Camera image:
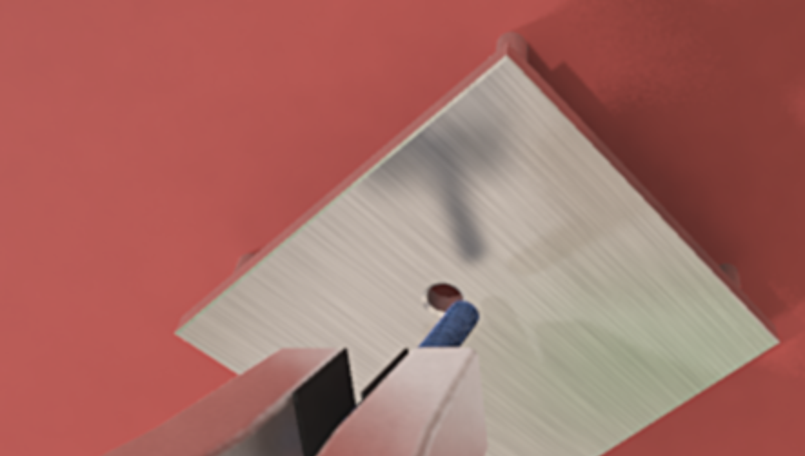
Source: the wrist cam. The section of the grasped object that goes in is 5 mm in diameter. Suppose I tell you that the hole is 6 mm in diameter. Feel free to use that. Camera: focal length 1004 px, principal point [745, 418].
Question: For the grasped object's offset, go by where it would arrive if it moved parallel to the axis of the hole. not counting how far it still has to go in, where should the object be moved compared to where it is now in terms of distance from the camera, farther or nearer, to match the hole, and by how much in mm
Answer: farther, 4.7 mm
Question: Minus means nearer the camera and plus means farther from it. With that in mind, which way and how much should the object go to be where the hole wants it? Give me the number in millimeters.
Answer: +4.7 mm
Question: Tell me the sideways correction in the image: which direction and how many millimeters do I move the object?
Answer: Left, 3.6 mm
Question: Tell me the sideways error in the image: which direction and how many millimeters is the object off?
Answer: Right, 3.6 mm
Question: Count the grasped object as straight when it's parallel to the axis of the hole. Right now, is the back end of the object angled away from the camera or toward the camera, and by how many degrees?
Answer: Toward the camera, 3 degrees
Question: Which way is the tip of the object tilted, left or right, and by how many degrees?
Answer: Right, 17 degrees
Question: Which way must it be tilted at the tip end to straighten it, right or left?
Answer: left
